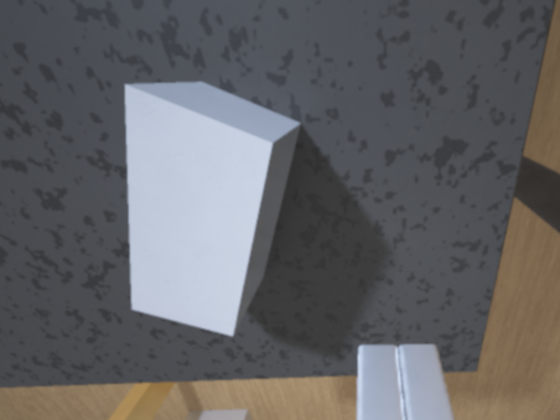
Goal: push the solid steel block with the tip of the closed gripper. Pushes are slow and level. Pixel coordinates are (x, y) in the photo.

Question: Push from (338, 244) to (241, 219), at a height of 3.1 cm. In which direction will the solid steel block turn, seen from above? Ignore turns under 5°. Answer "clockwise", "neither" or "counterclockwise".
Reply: neither
